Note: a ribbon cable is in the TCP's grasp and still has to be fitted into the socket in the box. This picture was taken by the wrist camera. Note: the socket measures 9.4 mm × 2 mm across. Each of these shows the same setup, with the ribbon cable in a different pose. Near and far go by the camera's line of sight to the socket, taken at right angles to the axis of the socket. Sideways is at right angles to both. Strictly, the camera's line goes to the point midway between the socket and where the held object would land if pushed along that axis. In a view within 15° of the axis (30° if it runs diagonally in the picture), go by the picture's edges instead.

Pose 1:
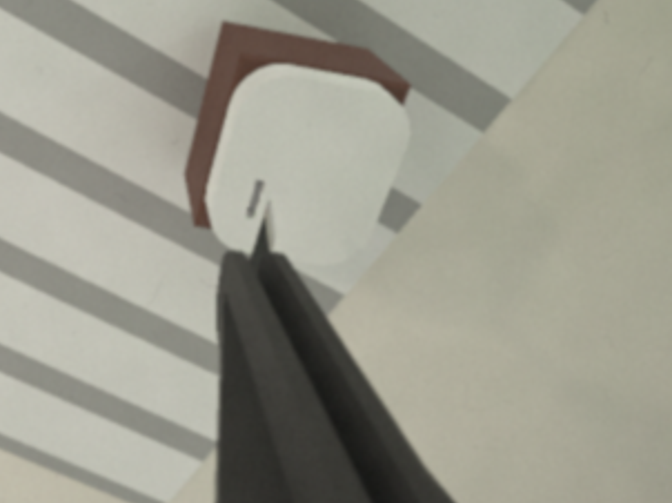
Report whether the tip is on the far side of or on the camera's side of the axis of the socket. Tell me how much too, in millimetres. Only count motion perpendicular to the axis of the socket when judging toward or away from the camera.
2 mm to the camera's side

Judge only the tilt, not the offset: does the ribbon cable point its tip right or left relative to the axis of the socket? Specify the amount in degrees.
13° right

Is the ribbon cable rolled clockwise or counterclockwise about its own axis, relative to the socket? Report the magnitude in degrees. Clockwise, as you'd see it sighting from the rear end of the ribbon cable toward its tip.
24° counterclockwise

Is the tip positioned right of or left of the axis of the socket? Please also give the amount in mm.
2 mm right
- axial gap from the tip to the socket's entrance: 16 mm

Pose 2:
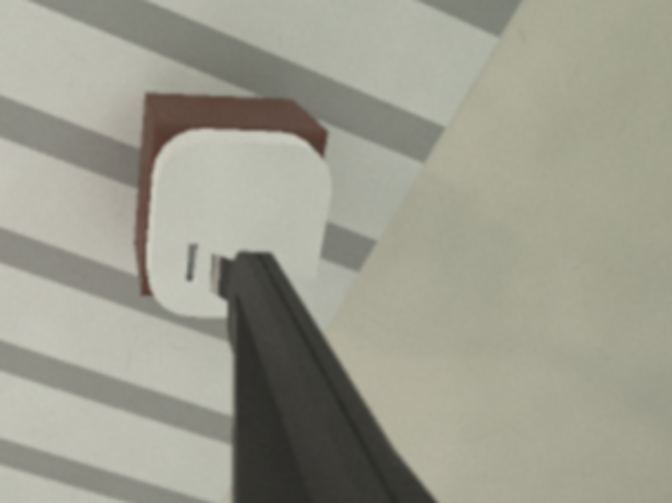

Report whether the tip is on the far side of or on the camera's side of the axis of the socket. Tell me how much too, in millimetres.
1 mm to the camera's side

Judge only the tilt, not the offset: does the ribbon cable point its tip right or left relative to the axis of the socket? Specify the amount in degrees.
7° left

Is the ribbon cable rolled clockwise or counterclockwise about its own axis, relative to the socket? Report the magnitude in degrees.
0°

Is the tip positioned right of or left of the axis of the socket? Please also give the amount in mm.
4 mm right
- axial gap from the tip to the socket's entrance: 10 mm

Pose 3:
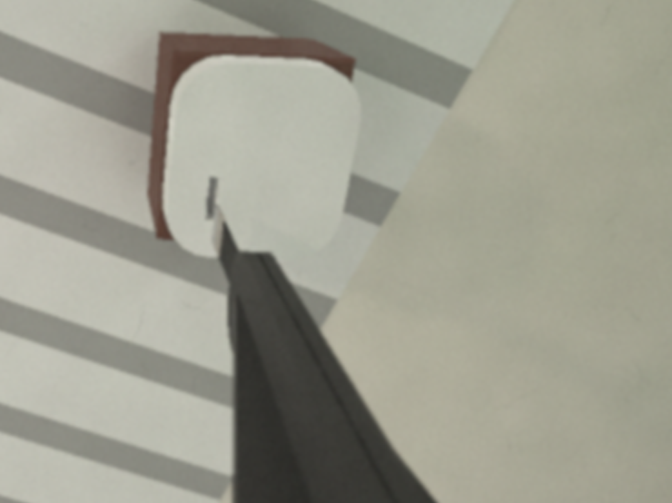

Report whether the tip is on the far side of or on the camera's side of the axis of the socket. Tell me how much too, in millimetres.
3 mm to the far side

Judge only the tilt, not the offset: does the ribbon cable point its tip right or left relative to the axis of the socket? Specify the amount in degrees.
0°

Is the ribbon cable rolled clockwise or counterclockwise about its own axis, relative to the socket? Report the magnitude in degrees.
0°

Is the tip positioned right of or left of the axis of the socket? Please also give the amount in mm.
2 mm left
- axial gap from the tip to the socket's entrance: 6 mm

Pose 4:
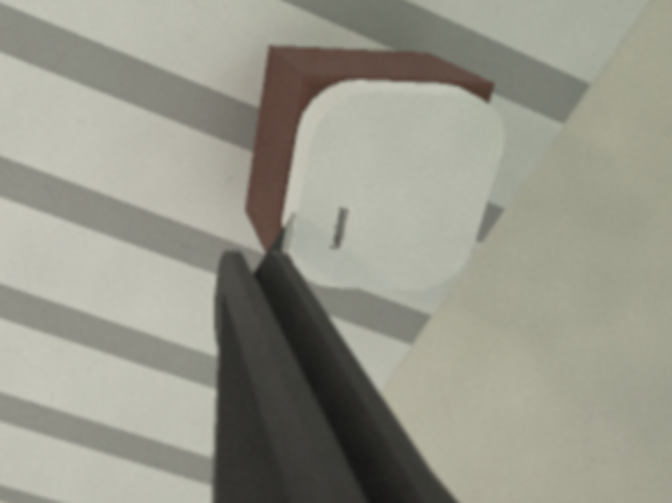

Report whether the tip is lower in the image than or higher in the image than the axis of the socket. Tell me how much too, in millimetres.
0 mm

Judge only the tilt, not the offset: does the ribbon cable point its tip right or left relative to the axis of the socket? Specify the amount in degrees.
24° right

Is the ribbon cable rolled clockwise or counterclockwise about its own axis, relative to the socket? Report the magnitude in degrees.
0°

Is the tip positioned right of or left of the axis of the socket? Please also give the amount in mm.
10 mm left
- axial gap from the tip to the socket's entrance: 0 mm

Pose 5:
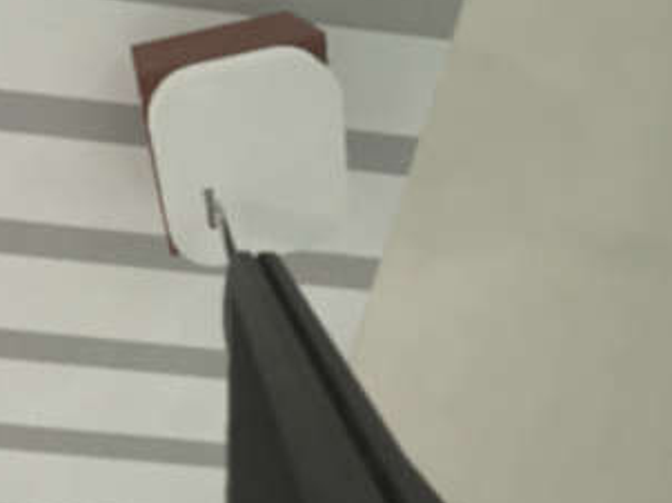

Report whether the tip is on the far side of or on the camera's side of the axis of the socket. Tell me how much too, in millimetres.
1 mm to the far side

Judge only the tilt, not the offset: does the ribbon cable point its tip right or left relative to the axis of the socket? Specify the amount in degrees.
1° right

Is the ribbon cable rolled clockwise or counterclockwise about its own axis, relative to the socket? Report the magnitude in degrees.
3° clockwise

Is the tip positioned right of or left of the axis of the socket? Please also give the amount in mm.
1 mm right
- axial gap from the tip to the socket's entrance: 3 mm

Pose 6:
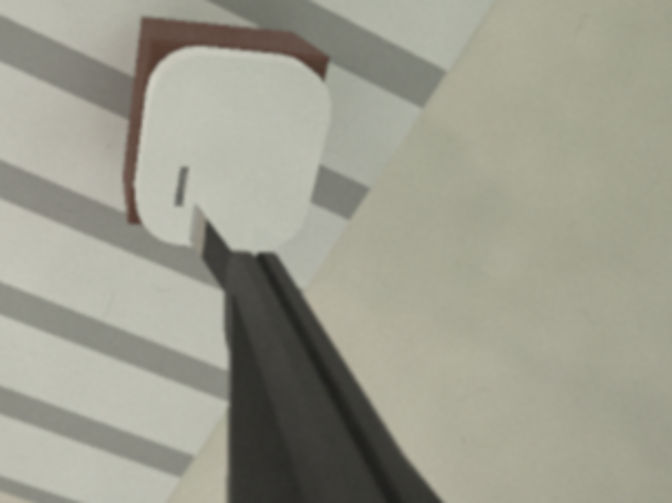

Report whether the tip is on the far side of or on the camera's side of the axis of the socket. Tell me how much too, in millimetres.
4 mm to the far side

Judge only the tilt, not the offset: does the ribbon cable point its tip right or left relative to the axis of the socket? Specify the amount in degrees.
8° left

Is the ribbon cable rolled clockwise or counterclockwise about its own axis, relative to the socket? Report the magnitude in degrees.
2° counterclockwise

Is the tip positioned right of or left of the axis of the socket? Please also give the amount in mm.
0 mm
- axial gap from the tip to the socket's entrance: 11 mm

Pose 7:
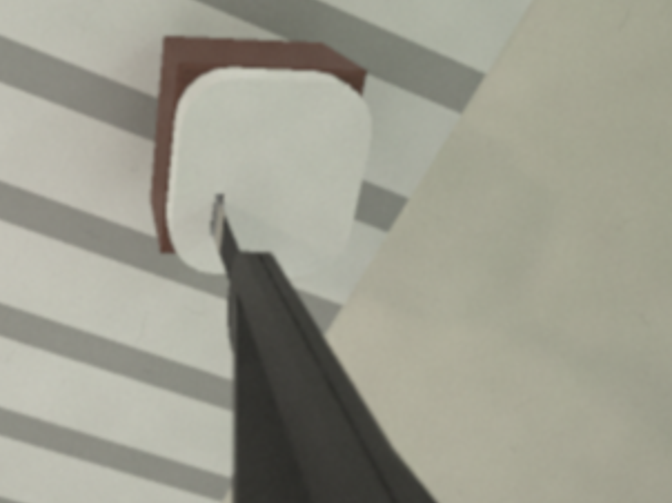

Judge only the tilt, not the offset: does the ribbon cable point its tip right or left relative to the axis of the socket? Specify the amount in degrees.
0°

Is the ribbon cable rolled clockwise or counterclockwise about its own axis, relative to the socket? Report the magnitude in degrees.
0°

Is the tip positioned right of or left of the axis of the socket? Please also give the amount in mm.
0 mm
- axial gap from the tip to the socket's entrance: 1 mm
